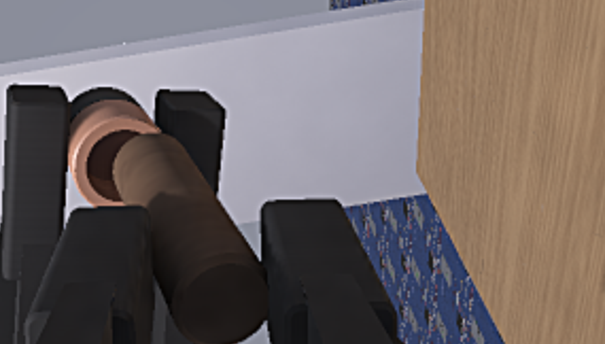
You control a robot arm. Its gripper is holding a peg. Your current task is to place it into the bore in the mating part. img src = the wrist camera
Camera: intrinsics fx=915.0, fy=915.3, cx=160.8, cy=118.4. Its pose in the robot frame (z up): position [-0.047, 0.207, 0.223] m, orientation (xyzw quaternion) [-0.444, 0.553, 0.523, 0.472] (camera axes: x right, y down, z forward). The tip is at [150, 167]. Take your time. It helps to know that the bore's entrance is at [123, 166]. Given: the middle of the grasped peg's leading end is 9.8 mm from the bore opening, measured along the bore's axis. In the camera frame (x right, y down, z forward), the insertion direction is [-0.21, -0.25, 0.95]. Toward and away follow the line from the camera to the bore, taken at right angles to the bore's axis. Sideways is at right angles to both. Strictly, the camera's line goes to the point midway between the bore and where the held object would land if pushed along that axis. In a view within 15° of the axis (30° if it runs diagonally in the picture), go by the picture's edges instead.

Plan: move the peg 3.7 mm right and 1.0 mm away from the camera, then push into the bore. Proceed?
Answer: Not yet. That move goes the wrong way. Swing the peg's back end 3° toward the camera, pivoting on its tip. Move the peg 3.7 mm left and 1.0 mm away from the camera. Then slide it straight in.
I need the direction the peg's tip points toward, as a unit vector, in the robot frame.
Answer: [0.39, 0.91, 0.15]
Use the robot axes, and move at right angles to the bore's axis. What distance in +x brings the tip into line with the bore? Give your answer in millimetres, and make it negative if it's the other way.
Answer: -2.3
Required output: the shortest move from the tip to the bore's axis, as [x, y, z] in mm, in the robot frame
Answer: [-2.3, 0.3, 3.1]
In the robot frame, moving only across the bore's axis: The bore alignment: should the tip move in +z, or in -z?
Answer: +z
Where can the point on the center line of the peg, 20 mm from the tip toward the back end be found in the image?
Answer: [177, 217]
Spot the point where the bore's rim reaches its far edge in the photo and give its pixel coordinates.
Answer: [141, 196]
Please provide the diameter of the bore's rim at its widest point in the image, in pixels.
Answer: 76
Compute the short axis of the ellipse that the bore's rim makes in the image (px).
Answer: 71
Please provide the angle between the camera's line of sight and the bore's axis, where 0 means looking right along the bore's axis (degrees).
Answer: 20
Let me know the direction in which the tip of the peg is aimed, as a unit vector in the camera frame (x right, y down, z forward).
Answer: [-0.21, -0.31, 0.93]
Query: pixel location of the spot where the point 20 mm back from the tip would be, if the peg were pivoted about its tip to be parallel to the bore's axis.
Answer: [178, 209]
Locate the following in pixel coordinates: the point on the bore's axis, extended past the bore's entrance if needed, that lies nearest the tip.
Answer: [133, 184]
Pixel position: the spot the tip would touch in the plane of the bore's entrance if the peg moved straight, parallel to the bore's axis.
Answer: [139, 150]
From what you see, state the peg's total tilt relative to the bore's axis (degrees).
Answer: 4
